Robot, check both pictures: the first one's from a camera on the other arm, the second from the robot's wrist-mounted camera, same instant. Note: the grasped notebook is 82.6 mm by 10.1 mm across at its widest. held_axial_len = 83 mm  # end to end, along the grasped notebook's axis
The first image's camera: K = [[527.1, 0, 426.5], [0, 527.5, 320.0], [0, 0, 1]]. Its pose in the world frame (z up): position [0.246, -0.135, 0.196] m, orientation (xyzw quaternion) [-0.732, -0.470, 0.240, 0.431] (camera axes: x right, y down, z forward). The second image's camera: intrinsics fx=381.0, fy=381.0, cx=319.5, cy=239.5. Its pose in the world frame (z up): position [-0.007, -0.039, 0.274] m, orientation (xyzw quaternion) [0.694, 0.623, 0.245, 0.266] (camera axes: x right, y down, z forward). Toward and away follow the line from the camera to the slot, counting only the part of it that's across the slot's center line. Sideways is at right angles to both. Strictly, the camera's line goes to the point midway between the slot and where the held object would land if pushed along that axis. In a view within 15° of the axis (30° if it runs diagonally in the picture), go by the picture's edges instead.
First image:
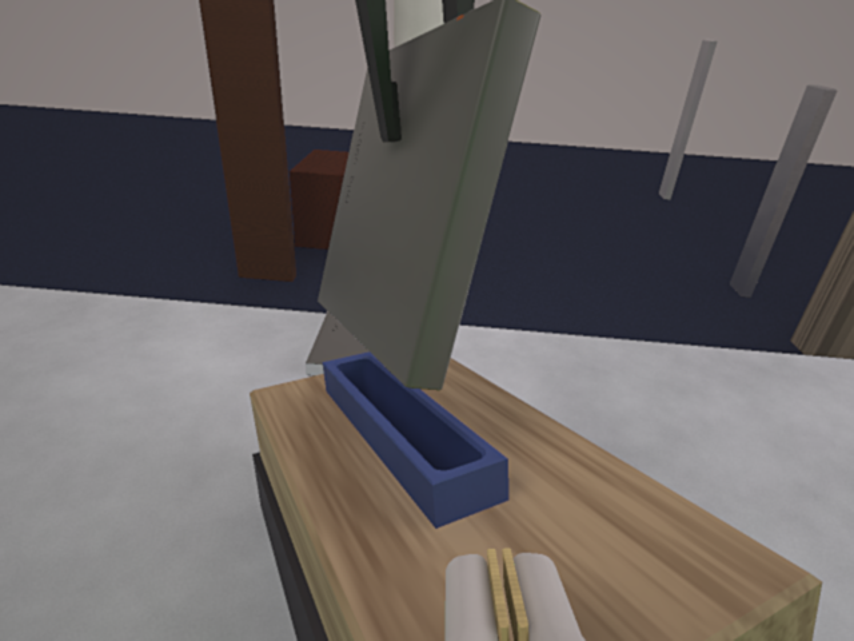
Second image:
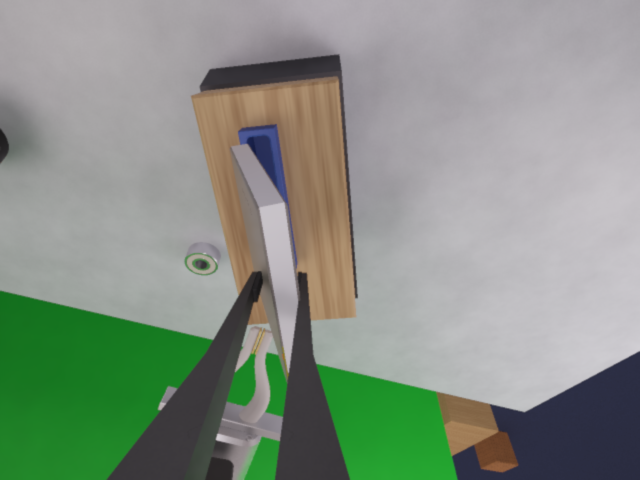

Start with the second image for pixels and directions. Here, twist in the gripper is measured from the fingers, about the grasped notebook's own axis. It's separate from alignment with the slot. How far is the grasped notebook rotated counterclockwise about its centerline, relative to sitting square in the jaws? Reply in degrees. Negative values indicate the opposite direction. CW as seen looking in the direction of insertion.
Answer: +5

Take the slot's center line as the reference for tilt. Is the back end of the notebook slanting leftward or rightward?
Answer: It slants rightward.
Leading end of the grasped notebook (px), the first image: (366, 336)
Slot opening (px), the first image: (394, 399)
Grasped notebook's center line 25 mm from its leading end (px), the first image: (386, 254)
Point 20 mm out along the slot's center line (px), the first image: (388, 337)
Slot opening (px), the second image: (269, 208)
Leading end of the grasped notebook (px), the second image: (252, 219)
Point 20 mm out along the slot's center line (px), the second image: (264, 221)
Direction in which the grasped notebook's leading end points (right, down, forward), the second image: [-0.30, -0.44, 0.85]
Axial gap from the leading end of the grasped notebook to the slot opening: 21.0 mm
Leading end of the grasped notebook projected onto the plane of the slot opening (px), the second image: (259, 205)
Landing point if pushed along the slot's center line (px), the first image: (373, 401)
